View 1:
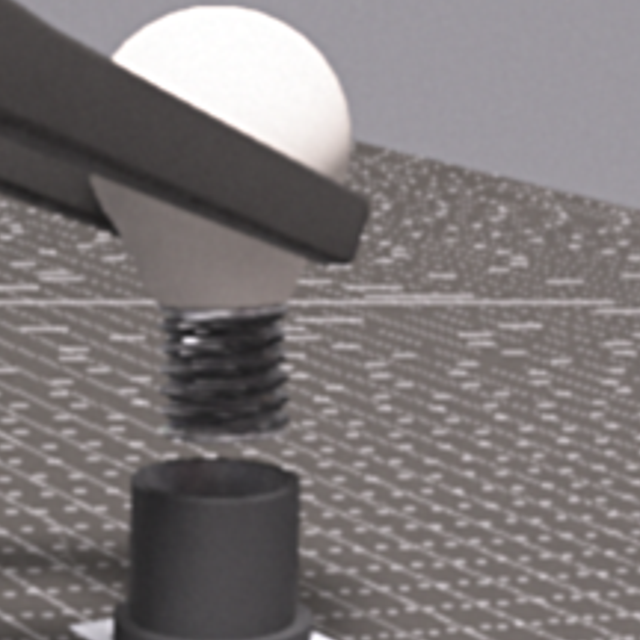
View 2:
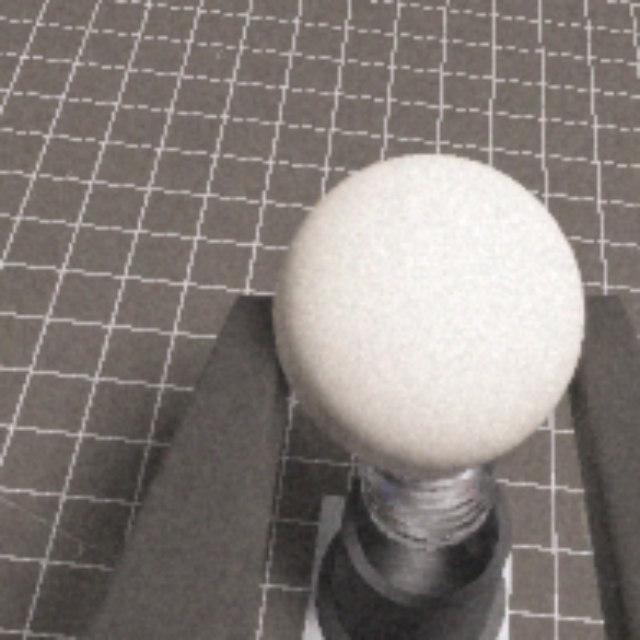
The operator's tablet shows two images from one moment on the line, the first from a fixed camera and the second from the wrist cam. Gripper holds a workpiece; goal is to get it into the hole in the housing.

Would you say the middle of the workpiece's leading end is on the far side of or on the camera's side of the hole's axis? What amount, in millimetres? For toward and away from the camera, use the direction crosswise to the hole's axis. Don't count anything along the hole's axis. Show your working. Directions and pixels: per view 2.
View 2: leading end at x=428, y=488, hole at x=427, y=523
View 1: leading end at x=226, y=434, hole at x=216, y=479
Let g be the gap along the axis, d the offset away from view 2's camera, and s the offset to the right in view 2
s ≈ -0.9 mm
In view 2 it looks 4.0 mm out along the axis: 0.46 g + 0.89 d = 4.0
In view 1 it looks 5.8 mm out along the axis: 0.96 g + 0.1 d - 0.25 s = 5.8
Solving: g = 5.6 mm, d = 1.6 mm
So: 1.6 mm to the far side
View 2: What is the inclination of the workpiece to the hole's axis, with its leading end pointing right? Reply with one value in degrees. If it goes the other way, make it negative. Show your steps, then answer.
Leading end at x=428, y=488
50 mm back along its center line: x=428, y=234
If it were straight, that would be at x=484, y=242
The difference has a component of 56.1 px left
At about 9.88 px/mm, that's 56.1 / 9.88 = 5.7 mm
Its back end leans asin(5.7 / 50) = 7° that way, so its leading end points right
So: 7
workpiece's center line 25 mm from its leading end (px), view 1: x=220, y=237
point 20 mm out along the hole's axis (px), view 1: x=219, y=325
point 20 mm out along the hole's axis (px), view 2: x=447, y=441
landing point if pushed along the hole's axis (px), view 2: x=423, y=510
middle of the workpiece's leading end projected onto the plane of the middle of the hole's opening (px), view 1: x=225, y=476
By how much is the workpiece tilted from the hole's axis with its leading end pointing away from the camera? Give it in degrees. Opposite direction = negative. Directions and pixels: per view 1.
-6
